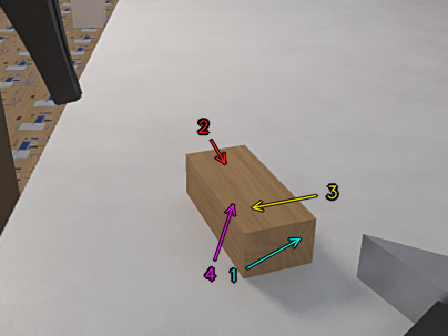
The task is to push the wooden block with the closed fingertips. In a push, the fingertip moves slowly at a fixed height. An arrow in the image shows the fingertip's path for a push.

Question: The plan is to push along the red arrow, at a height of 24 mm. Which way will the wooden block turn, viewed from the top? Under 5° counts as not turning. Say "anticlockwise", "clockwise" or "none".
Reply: none
